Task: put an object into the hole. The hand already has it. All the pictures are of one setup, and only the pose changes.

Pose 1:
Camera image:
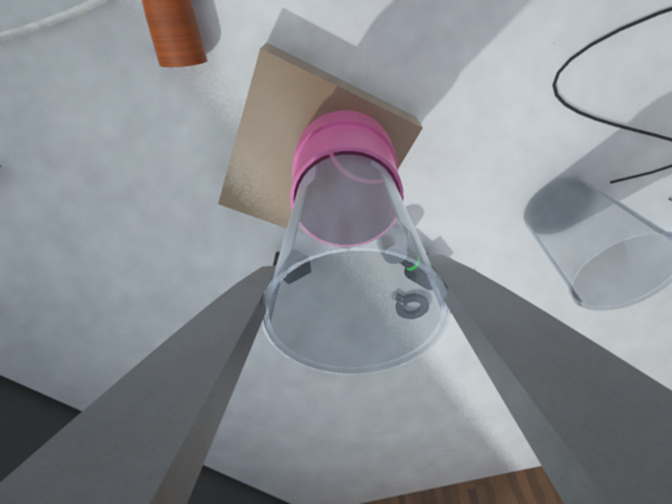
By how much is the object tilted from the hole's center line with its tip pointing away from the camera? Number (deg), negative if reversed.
0
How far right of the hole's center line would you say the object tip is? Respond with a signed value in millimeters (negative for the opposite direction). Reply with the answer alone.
0.0
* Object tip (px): (346, 203)
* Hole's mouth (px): (346, 202)
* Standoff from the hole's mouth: 0.8 mm

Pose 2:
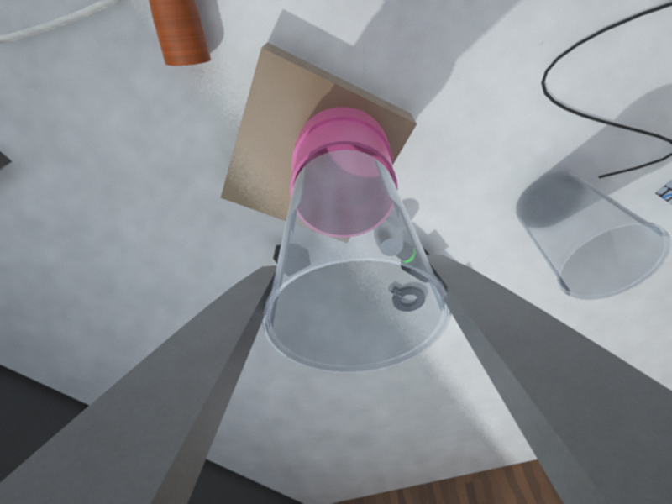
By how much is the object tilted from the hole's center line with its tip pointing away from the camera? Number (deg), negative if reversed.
-4
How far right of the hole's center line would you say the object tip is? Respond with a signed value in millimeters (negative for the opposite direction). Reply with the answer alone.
-0.3
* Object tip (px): (343, 198)
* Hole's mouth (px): (343, 194)
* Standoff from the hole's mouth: 12.1 mm

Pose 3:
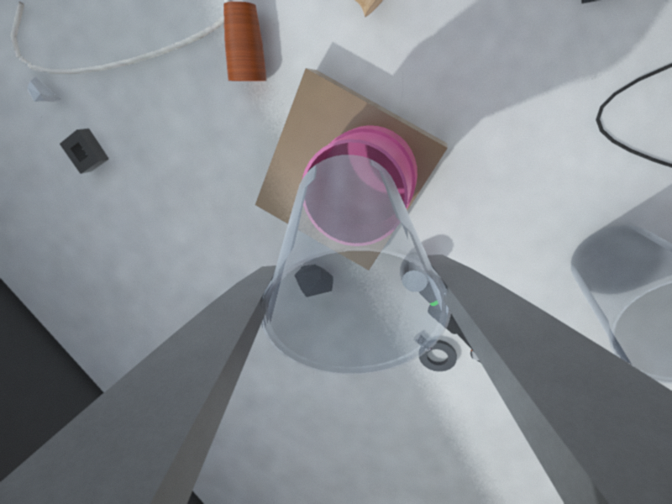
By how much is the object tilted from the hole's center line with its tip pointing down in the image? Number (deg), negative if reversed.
-13
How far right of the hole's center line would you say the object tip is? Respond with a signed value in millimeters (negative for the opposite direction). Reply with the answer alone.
-0.8
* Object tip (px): (346, 203)
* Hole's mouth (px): (352, 196)
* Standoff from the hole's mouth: 9.4 mm

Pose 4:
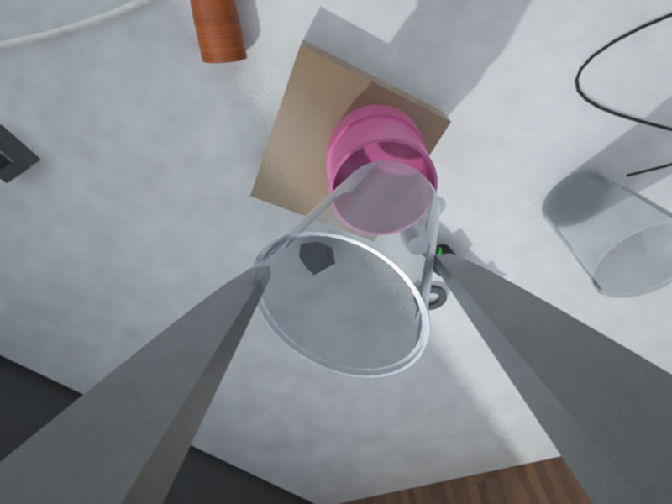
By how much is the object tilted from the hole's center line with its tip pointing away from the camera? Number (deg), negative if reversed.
+10
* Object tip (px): (387, 210)
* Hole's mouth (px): (383, 191)
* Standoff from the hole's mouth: 15.7 mm
